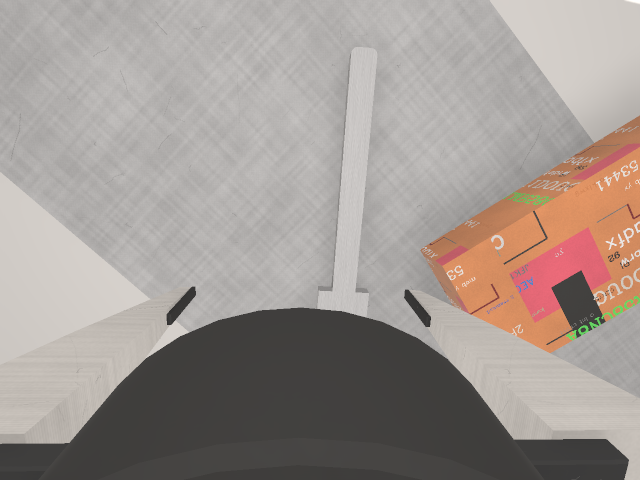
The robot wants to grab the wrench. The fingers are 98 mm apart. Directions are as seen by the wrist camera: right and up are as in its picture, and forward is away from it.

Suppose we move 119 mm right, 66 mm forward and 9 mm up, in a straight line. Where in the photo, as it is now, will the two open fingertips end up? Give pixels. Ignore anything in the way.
(413, 261) and (557, 264)

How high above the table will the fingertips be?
0 mm

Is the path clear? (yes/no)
no

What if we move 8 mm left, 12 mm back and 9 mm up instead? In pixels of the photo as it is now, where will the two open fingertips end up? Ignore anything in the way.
(168, 274) and (392, 278)

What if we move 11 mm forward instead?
(203, 287) and (399, 290)

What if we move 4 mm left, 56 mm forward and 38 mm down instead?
(221, 338) and (376, 339)

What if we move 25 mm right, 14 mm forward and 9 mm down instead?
(255, 304) and (445, 306)

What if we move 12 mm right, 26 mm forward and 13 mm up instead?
(236, 259) and (414, 262)

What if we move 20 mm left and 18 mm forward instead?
(169, 285) and (358, 288)

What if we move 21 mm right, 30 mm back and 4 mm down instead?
(224, 313) and (476, 315)
